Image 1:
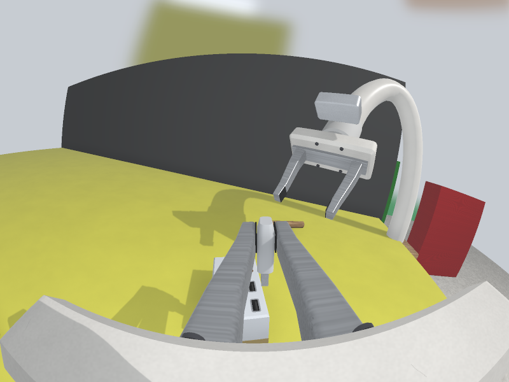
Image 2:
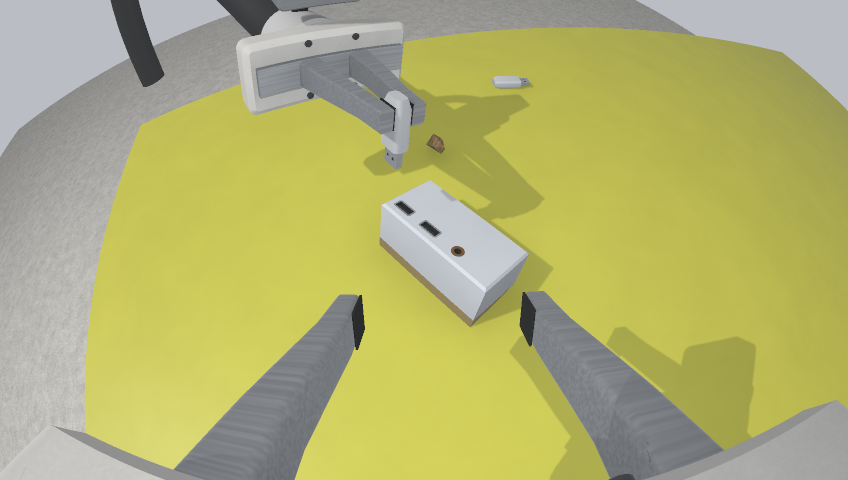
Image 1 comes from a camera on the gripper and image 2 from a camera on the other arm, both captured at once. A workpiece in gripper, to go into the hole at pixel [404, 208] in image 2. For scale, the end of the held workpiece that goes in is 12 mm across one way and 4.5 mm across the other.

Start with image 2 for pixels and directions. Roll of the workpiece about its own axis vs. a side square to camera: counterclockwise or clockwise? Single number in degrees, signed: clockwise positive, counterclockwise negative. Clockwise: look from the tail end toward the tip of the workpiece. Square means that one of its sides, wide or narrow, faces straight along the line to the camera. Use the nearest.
-34.2
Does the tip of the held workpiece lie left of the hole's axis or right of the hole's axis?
Left
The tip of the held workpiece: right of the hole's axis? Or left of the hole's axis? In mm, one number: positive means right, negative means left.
-9.4
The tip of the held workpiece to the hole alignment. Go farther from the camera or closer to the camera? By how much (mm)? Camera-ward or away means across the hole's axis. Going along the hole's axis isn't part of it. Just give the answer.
Closer, 1.9 mm
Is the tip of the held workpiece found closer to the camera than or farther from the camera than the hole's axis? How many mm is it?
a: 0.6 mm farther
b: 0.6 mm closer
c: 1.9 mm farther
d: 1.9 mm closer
c
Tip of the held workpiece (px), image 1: (264, 280)
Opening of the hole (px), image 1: (255, 305)
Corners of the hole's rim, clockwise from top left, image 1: (251, 300), (257, 299), (259, 310), (253, 311)
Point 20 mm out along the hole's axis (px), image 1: (254, 286)
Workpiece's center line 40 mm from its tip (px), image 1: (265, 225)
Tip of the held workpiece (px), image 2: (393, 163)
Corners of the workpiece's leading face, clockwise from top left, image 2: (384, 159), (390, 157), (402, 167), (395, 170)
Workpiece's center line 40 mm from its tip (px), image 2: (397, 100)
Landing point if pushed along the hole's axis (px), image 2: (390, 204)
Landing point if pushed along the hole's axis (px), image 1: (264, 311)
